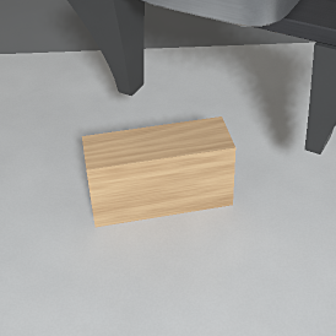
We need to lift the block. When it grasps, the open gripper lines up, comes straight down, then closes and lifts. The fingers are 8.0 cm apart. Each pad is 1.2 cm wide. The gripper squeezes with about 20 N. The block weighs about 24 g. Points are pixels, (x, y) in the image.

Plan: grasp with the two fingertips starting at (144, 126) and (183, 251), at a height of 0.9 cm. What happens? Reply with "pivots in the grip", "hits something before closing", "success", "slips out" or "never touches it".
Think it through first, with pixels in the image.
Way in: clear.
The fingers overlap it by 2.3 cm from their tips.
Width at the pads: 2.1 cm
Once gripped, the pads press on it head-on.
Weight: about 24 g
Center of mass: (159, 171), 0.1 cm horizontally from the middle of where it's gripped
The pads can hold that.
Answer: success
